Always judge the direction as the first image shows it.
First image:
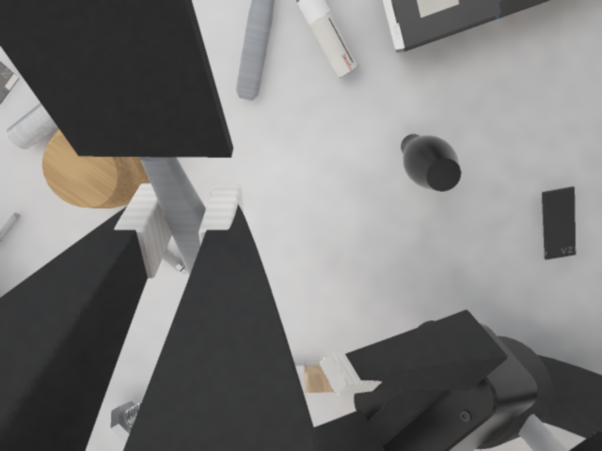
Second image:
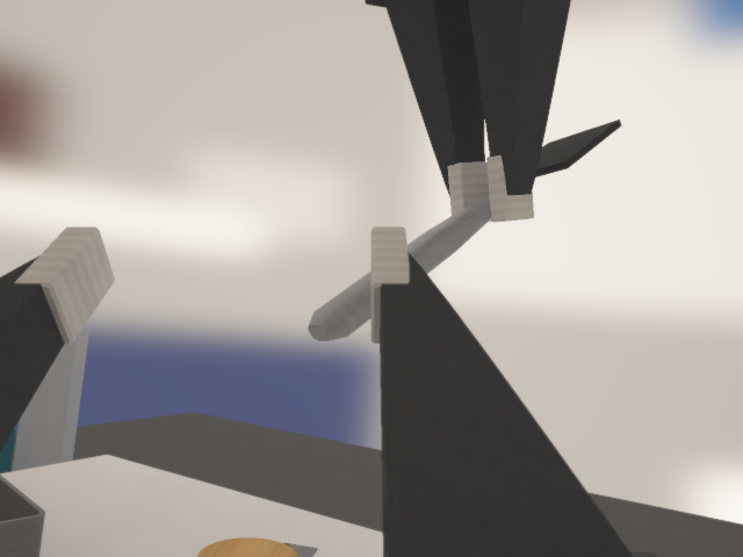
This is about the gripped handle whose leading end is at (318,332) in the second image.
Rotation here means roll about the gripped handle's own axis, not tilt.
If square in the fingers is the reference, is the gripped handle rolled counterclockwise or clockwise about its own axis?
Clockwise
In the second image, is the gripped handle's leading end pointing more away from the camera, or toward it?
Toward
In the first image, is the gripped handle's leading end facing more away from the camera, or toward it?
Away
